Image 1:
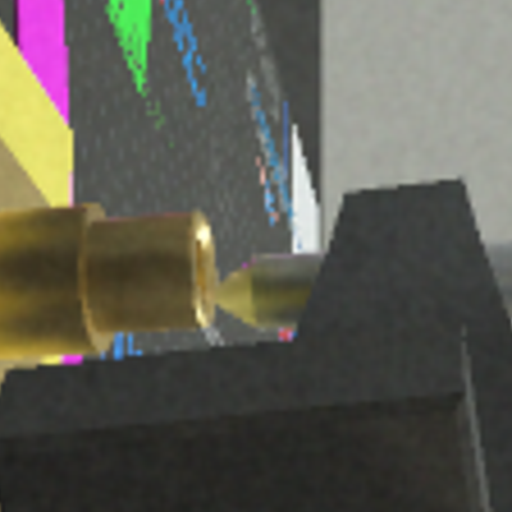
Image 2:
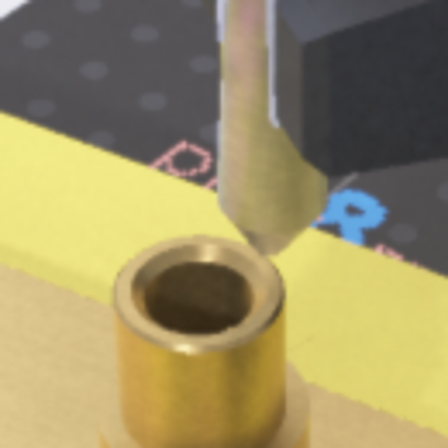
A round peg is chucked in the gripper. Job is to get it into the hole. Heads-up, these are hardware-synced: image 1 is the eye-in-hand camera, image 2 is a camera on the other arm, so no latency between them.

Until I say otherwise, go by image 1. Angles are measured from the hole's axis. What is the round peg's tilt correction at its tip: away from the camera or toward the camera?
The tip needs 3.1° toward the camera.

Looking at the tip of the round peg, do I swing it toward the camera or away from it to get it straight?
Toward

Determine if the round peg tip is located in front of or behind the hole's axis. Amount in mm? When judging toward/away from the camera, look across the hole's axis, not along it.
in front, 5.2 mm

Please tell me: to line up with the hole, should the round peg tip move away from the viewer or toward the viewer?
away

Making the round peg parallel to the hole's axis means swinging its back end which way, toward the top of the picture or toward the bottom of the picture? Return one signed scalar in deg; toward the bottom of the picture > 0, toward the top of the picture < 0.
-1.5

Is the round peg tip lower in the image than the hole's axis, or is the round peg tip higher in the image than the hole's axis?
lower

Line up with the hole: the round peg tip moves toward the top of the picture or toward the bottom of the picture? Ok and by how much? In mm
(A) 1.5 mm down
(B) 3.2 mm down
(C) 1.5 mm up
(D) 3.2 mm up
D
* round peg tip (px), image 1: [217, 295]
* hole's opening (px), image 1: [205, 268]
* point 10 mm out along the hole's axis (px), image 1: [285, 262]
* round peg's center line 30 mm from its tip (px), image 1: [469, 282]
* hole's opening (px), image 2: [198, 289]
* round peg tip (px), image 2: [268, 248]
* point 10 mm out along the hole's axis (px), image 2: [195, 195]
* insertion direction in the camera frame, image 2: [-0.07, 0.68, 0.73]
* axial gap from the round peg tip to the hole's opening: 2.3 mm
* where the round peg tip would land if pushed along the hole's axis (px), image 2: [268, 268]
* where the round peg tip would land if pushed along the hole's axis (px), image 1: [198, 296]

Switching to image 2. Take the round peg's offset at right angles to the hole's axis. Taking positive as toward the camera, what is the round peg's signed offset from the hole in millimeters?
-2.3 mm

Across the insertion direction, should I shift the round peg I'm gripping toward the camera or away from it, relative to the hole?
I should shift it toward the camera.

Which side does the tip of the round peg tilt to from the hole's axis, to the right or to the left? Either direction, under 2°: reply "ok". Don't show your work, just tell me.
left
